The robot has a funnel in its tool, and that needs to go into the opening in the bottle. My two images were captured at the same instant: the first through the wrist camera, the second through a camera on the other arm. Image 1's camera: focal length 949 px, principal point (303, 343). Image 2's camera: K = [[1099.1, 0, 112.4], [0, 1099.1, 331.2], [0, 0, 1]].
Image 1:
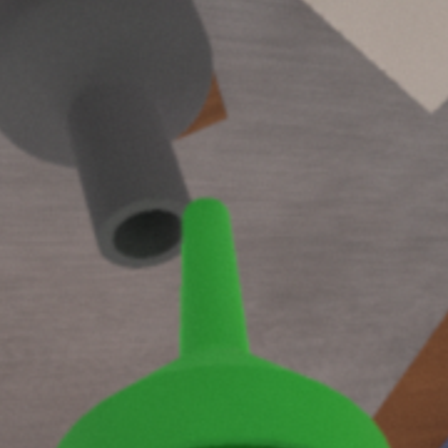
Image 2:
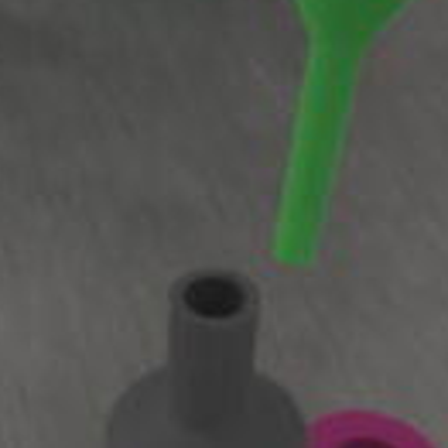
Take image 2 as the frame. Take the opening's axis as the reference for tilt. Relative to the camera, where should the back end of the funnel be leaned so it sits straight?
Toward the camera
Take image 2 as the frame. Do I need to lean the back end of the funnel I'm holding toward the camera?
Yes.
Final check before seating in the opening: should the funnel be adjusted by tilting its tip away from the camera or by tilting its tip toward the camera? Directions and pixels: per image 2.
It should be adjusted by tilting its tip 23° away from the camera.
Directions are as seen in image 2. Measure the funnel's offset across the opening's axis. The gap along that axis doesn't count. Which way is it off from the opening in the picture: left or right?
Right
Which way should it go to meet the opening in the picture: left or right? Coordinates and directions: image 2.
Left
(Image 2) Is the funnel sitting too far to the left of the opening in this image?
No
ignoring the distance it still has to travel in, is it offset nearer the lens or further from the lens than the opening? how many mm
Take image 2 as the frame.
further from the lens, 2.5 mm
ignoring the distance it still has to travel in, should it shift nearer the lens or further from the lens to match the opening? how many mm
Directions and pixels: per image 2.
nearer the lens, 2.5 mm
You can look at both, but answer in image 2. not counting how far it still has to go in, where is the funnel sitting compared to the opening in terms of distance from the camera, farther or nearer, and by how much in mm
farther, 2.5 mm
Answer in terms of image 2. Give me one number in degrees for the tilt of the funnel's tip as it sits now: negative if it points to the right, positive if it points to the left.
+6°
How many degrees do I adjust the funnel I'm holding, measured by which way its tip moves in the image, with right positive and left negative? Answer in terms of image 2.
6°
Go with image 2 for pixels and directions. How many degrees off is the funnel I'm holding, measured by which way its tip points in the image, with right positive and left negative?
-6°
